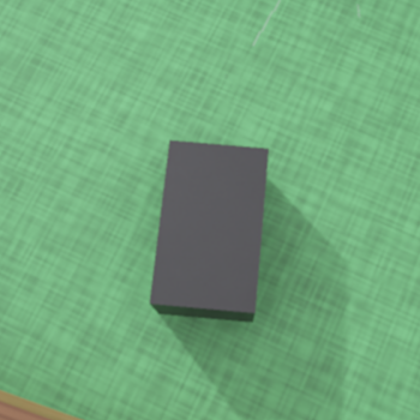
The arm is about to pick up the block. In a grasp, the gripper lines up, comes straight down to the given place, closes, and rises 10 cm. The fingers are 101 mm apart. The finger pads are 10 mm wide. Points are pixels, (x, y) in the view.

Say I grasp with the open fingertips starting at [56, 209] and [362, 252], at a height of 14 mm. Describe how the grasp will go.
It's held firmly, and lifts cleanly.
